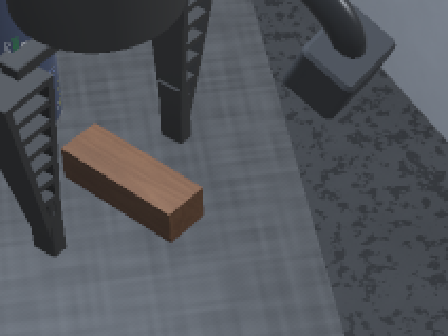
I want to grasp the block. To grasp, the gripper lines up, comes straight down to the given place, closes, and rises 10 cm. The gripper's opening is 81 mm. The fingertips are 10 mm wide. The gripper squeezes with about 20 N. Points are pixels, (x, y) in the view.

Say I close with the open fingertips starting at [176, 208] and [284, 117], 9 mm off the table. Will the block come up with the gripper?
No.
